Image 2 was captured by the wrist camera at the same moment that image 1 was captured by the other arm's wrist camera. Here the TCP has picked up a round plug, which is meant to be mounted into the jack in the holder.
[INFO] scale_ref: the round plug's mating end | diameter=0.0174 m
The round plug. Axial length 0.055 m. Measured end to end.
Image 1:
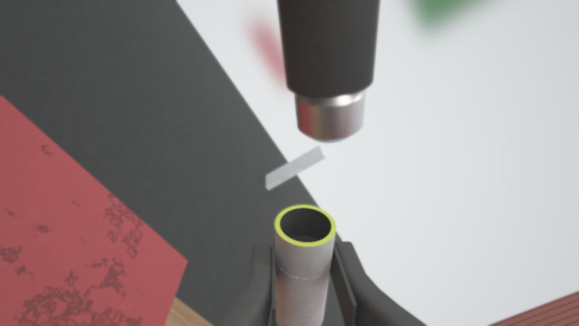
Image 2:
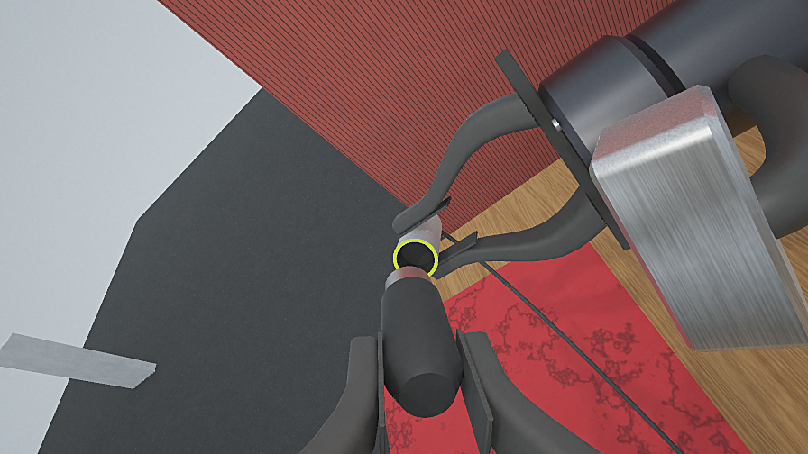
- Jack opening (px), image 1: [305, 223]
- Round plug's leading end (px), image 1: [329, 130]
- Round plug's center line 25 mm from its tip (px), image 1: [327, 30]
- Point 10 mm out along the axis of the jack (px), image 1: [307, 200]
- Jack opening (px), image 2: [415, 259]
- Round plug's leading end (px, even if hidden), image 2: [407, 284]
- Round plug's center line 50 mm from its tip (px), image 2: [424, 381]
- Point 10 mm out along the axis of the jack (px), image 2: [413, 268]
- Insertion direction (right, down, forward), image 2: [0.14, -0.32, 0.94]
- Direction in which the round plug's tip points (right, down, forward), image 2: [-0.07, -0.34, 0.94]
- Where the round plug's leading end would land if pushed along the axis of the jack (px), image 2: [417, 247]
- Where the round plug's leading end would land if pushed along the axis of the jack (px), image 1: [319, 232]

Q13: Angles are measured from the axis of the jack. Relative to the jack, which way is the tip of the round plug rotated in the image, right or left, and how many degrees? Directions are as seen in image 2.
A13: Left, 12 degrees

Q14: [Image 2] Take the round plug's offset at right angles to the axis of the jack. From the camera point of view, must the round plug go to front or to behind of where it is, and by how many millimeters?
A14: To behind, 6 mm

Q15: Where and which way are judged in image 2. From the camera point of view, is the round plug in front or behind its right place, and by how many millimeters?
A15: In front, 6 mm
